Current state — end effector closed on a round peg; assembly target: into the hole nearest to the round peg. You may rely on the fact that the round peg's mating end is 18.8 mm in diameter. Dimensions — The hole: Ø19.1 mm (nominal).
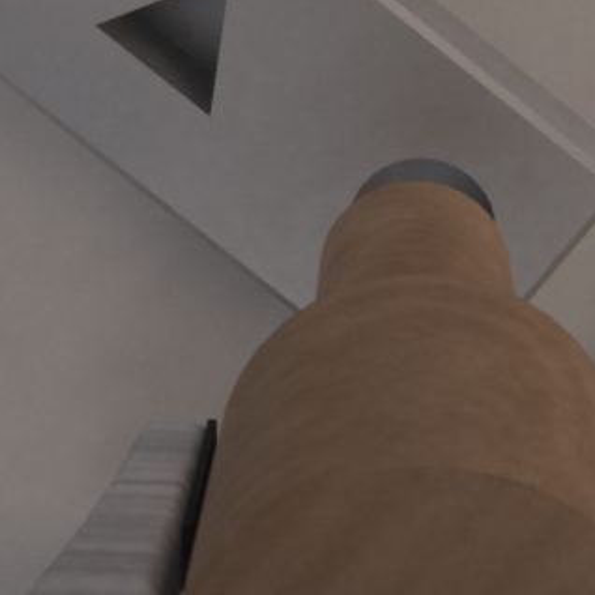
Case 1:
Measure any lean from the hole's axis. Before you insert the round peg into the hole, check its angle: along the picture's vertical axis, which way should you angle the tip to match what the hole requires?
Down

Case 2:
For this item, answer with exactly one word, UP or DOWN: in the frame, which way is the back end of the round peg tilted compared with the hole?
DOWN

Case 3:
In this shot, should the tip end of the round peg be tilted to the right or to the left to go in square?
It should be tilted to the right.

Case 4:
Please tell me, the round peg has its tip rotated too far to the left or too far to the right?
Too far to the left.

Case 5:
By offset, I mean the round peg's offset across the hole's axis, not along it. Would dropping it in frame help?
Yes
